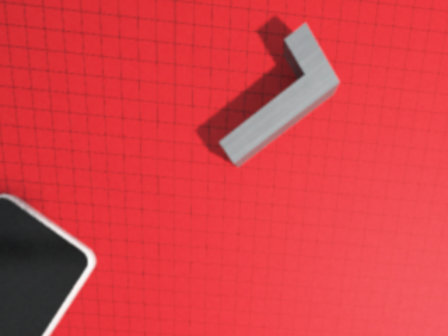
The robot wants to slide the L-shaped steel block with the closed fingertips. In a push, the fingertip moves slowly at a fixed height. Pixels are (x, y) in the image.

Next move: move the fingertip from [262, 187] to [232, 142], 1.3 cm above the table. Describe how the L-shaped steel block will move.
It slides, and turns clockwise by about 20° (seen from above).
